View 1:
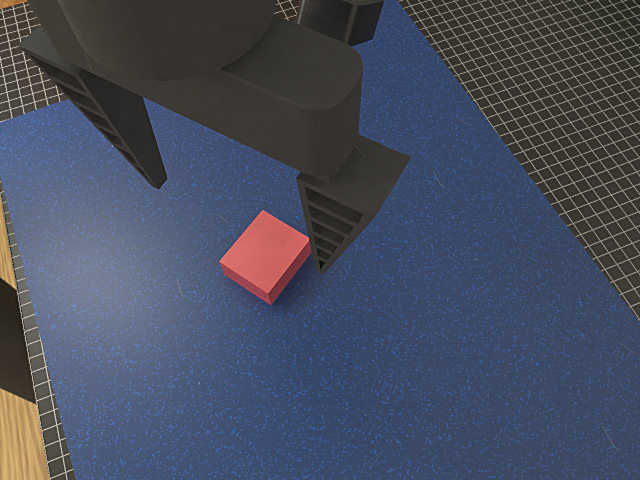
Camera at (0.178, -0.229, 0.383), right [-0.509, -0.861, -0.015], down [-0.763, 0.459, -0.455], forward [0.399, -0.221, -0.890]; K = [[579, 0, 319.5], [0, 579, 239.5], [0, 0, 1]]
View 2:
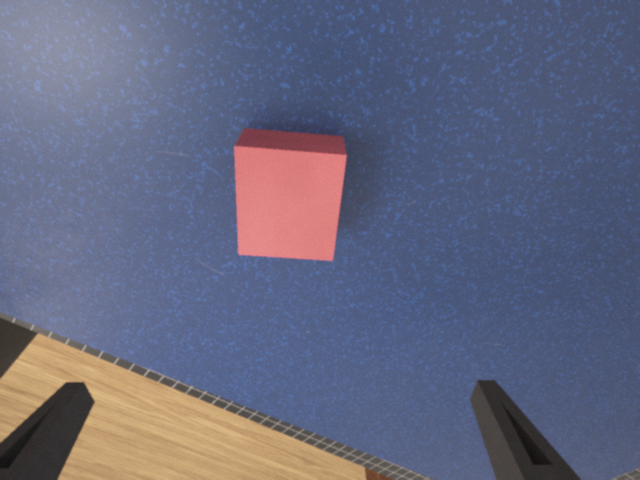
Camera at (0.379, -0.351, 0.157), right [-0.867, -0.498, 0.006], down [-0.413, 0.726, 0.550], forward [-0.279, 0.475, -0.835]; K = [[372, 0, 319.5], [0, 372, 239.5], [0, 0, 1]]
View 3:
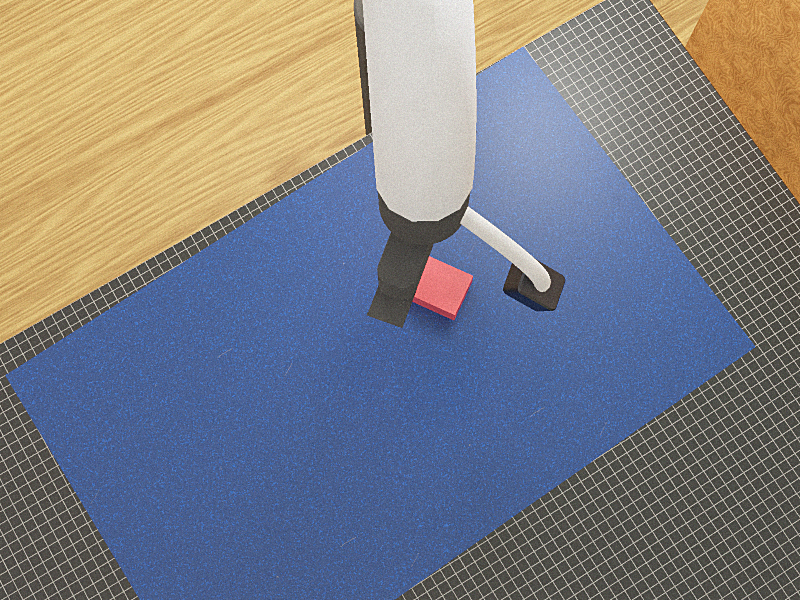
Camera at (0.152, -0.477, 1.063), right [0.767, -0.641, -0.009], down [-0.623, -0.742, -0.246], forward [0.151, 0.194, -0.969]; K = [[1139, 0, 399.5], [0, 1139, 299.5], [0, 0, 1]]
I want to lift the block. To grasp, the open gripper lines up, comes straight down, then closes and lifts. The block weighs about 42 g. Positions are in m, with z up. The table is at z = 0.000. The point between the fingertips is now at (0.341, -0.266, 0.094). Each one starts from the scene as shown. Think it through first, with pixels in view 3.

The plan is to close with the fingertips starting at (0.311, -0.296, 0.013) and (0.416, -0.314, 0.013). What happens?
Open fingertips: (416, 325) and (512, 271)
Their height above the table: 0.013 m
Way in: clear.
The fingers overlap it by 0.009 m from their tips.
They meet a corner or a slope.
That's too steep for friction to hold.
Answer: It slips out as the fingers close.

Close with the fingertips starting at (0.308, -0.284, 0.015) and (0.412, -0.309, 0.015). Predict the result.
Open fingertips: (405, 318) and (505, 269)
Their height above the table: 0.015 m
Way in: clear.
The fingers overlap it by 0.007 m from their tips.
They meet a corner or a slope.
That's too steep for friction to hold.
Answer: It slips out as the fingers close.

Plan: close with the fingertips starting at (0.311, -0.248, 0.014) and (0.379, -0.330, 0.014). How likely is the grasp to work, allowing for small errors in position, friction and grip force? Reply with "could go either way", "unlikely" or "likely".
Open fingertips: (383, 288) and (494, 307)
Their height above the table: 0.014 m
Way in: clear.
The fingers overlap it by 0.008 m from their tips.
Width at the pads: 0.052 m
Once gripped, the pads press on it about 5° from head-on.
Weight: about 42 g
Center of mass: (439, 287), 0.011 m horizontally from the middle of where it's gripped
The pads can hold that.
Answer: likely
